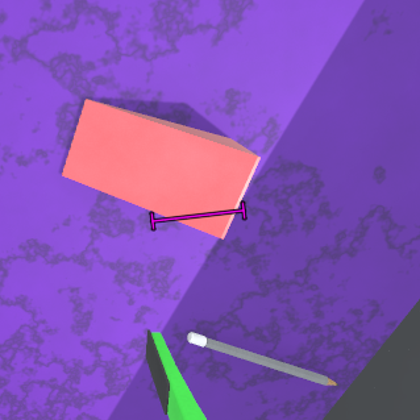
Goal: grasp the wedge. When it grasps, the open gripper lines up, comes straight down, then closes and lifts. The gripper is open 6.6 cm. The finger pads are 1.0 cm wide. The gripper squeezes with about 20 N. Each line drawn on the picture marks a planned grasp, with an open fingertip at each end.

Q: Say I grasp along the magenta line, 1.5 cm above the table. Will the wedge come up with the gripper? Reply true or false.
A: false
